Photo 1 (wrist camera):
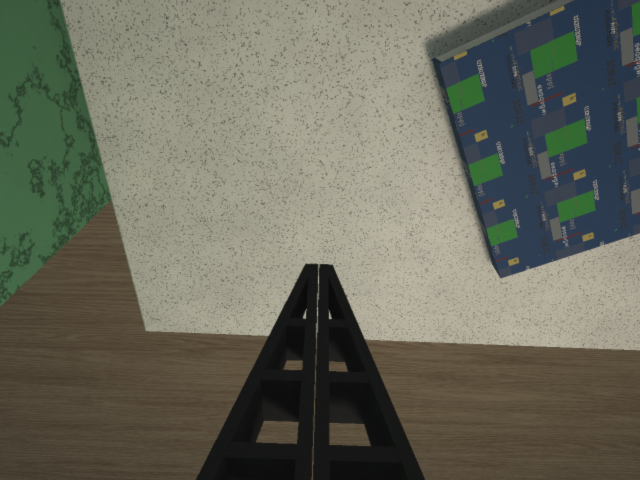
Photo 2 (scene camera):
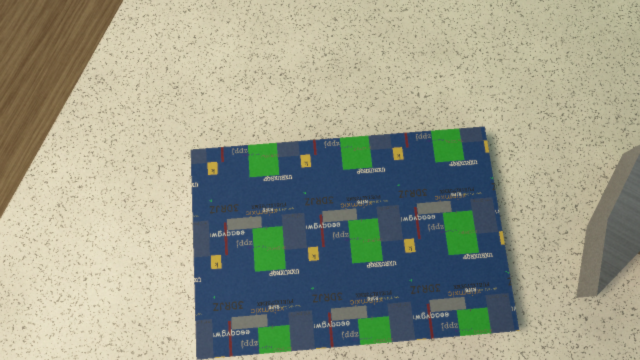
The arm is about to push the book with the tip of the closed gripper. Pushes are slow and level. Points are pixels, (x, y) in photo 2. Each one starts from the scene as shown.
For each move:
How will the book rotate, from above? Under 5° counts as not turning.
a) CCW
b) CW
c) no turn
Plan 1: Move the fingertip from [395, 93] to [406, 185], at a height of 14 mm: b
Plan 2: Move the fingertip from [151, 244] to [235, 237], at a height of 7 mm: c
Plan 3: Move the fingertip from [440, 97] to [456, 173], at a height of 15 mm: b
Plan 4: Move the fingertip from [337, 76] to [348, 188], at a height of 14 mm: c
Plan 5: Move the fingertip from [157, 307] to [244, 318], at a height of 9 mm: a
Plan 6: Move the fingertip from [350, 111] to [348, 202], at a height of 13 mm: c
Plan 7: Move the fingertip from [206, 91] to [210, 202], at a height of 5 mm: a
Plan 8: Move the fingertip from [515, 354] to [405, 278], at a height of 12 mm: a
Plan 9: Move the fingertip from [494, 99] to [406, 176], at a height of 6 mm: b
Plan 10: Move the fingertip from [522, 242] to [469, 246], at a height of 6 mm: c
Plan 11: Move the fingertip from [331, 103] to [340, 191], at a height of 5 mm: c
